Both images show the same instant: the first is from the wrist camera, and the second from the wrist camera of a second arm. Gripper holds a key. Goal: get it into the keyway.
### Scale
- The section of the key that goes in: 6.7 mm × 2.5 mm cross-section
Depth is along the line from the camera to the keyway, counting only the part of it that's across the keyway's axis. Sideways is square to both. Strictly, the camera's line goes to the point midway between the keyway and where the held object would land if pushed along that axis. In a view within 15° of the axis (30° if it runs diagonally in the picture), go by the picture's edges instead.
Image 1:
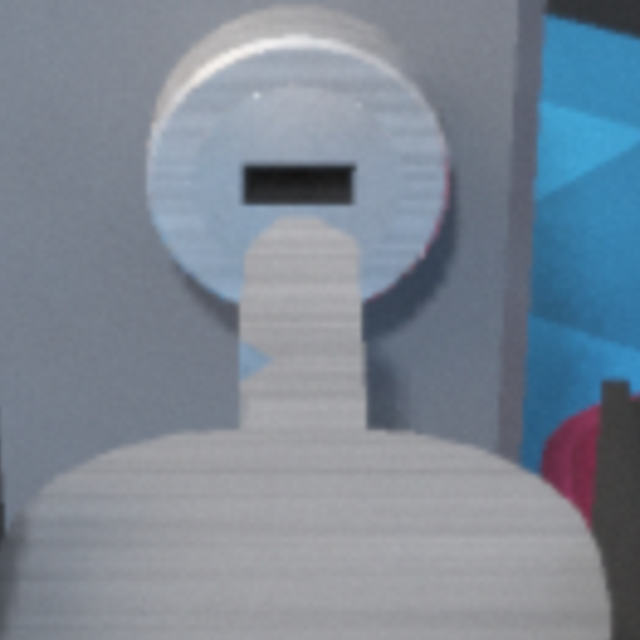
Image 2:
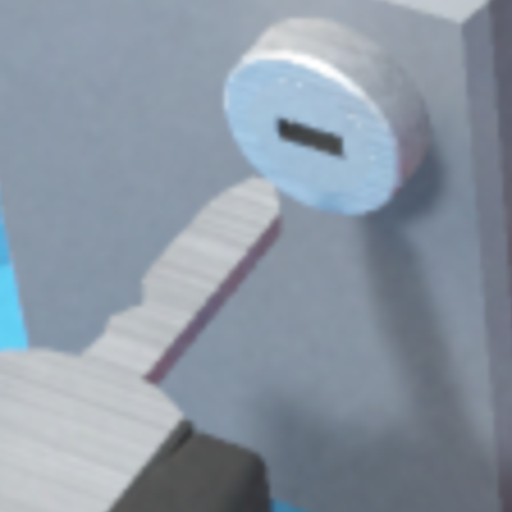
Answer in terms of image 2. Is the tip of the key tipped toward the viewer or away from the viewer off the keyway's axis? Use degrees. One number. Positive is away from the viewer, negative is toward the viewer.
0

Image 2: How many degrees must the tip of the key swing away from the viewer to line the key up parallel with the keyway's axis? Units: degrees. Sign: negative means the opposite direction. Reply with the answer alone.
0

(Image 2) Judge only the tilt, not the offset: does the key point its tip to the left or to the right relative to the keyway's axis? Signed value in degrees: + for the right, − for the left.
0
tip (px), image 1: (298, 237)
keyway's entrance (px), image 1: (298, 184)
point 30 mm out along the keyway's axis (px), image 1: (298, 430)
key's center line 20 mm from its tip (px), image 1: (298, 407)
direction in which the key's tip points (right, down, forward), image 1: [0.00, -0.50, 0.87]
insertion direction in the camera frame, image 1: [0.00, -0.50, 0.87]
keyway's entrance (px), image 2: (310, 137)
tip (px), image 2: (265, 190)
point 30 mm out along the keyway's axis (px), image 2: (126, 357)
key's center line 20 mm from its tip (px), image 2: (141, 339)
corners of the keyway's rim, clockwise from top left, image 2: (275, 115), (342, 136), (344, 159), (278, 138)
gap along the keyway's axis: 7.7 mm
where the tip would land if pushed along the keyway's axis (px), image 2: (310, 137)
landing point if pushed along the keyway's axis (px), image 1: (298, 184)
